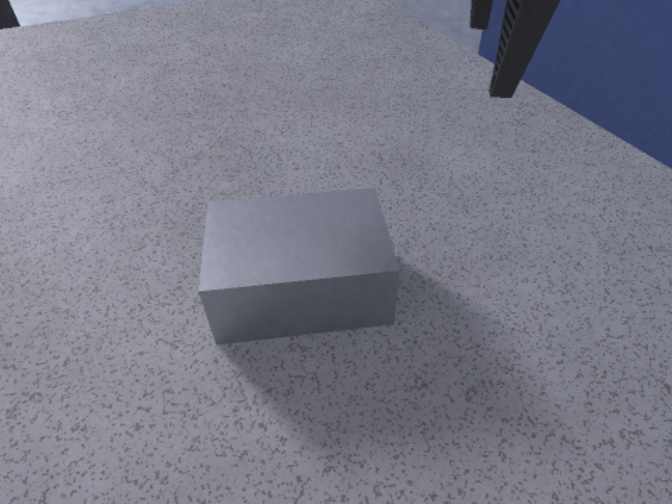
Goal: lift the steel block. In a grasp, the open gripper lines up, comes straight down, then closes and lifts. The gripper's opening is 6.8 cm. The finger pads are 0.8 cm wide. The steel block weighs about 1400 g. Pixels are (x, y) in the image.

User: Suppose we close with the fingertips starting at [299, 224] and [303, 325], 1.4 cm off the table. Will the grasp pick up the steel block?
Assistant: Yes.
